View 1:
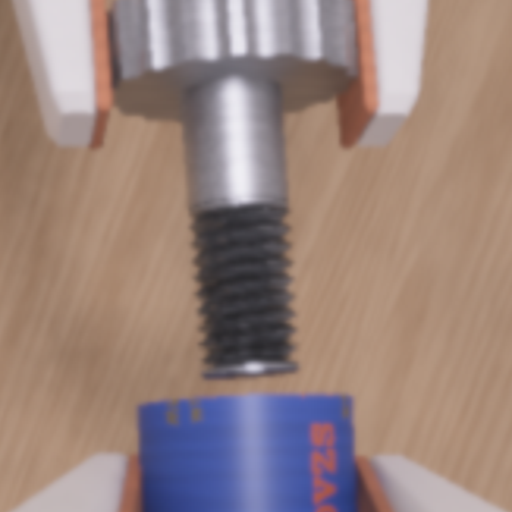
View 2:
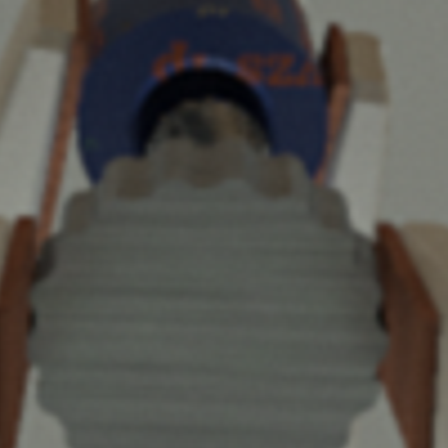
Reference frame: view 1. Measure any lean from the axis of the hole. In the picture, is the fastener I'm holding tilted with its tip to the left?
No
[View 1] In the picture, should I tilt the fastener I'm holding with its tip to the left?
Yes
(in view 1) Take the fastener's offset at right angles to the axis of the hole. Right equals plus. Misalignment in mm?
0.8 mm
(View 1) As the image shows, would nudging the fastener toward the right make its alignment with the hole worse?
Yes
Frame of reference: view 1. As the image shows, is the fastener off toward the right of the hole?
Yes
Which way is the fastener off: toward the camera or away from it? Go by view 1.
Toward the camera, 1.4 mm.
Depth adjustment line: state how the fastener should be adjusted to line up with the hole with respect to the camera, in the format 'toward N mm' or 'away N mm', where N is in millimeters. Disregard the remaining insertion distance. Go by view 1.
away 1.4 mm
